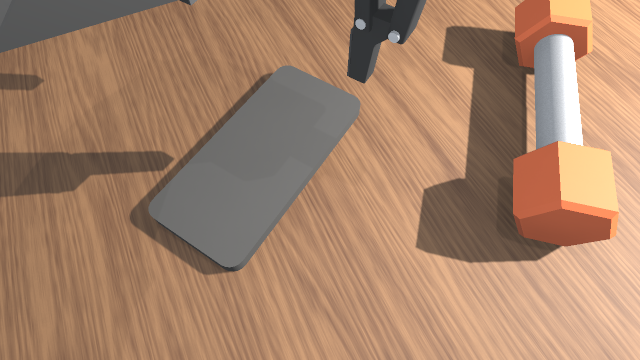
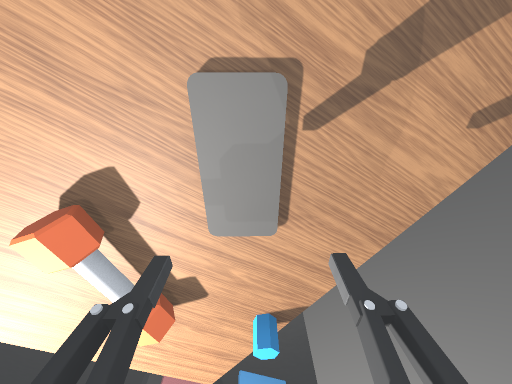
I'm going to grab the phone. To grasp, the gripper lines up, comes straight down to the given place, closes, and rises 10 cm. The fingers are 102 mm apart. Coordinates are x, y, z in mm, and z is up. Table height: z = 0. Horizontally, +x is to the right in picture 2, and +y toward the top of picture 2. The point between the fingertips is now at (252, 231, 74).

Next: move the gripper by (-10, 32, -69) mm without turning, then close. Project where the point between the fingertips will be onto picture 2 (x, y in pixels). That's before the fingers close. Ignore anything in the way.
(239, 170)

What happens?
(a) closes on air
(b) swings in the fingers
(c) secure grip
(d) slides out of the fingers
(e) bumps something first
c

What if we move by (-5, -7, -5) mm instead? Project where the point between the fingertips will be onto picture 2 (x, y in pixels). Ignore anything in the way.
(242, 260)

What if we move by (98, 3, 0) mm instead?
(403, 255)
